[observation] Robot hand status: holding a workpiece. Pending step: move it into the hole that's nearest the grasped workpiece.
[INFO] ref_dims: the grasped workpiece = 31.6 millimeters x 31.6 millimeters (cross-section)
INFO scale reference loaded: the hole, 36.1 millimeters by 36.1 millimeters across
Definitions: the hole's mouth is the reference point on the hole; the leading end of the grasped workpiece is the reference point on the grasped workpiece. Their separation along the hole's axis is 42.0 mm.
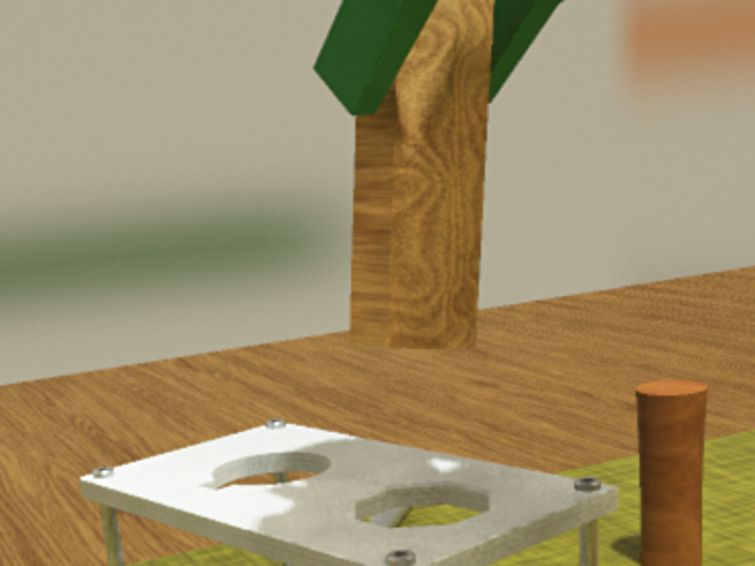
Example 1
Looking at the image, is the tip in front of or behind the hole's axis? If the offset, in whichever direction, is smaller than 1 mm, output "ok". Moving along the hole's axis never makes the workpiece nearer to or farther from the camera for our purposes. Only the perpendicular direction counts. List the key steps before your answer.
Tip at (411, 343), hole at (420, 503)
Gap along the axis ≈ 42.0 mm
Pushed straight in, it lands at (421, 500)
Its miss has a component of 2.9 px away from the viewer
Scale that way ≈ 1.13 px/mm
Offset = 2.9 / 1.13 = 2.6 mm
Answer: behind
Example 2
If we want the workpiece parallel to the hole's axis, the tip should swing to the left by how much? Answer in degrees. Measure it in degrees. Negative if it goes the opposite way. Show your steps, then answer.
Tip at (411, 343)
50 mm back along its center line: (419, 138)
If it were straight, that would be at (398, 138)
The difference has a component of 21.3 px to the right
At about 4.12 px/mm, that's 21.3 / 4.12 = 5.2 mm
Its top leans asin(5.2 / 50) = 6° that way, so its tip points to the left
Answer: -6
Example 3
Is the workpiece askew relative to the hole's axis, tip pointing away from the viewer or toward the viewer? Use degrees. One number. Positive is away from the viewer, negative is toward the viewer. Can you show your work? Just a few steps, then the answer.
If it were straight, the workpiece would be seen about 80° from end-on
It's seen about 86° from end-on
Its top leans 86 - 80 = 6° away from the viewer, so its tip points toward the viewer
Answer: -6
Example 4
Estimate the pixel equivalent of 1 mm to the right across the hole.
3.8
